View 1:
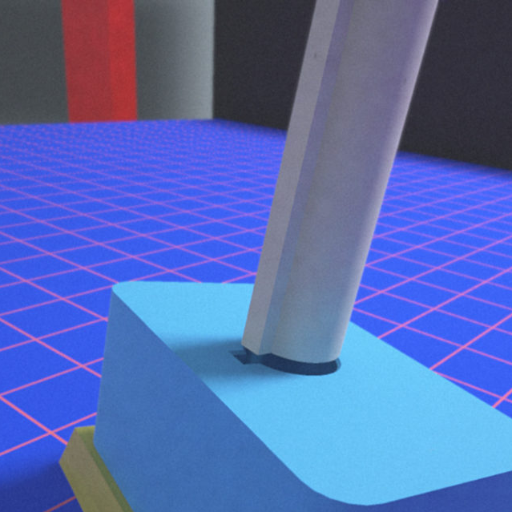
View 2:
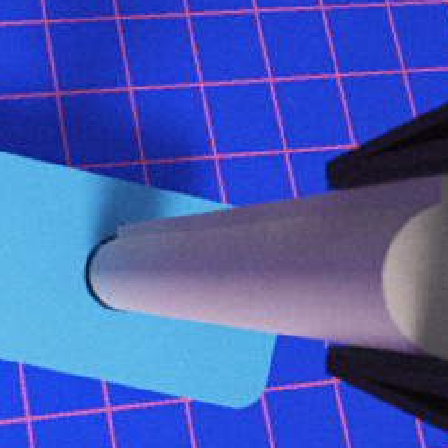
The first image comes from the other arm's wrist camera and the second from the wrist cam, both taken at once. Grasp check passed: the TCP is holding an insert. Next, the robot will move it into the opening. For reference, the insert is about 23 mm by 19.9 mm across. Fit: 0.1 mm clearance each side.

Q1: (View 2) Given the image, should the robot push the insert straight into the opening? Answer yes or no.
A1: No. Swing the insert's rear end 3.1 degrees away from the viewer, pivoting on its leading end. Twist it 12.3 degrees clockwise, as seen from its rear end. Then push it straight in.
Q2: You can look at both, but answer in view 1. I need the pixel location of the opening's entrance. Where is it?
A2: (292, 354)
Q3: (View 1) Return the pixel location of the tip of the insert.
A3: (295, 341)
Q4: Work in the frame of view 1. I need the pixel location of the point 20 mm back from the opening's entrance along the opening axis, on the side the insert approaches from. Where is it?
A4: (311, 264)
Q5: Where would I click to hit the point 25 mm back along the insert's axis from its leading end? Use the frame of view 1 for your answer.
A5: (323, 228)
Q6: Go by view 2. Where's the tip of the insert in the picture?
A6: (126, 273)
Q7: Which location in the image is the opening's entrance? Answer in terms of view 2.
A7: (120, 273)
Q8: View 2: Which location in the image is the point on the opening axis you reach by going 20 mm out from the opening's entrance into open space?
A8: (163, 275)
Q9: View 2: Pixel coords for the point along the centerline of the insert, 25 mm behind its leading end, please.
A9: (178, 274)
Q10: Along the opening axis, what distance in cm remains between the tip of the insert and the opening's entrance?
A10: 0.30 cm
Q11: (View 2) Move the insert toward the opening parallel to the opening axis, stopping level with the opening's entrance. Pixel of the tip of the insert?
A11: (120, 273)
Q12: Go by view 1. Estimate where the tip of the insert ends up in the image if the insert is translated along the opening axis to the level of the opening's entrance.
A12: (292, 354)
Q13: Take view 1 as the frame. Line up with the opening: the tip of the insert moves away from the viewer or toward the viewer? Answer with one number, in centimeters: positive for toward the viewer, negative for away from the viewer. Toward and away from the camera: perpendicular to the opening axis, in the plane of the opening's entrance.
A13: 0.00
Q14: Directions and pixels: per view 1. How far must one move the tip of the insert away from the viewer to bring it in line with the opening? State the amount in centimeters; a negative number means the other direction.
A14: 0.00
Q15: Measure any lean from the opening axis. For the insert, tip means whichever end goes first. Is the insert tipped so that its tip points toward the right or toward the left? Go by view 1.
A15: Its tip points toward the left.
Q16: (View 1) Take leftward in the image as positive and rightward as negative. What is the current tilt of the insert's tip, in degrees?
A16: 1.9°
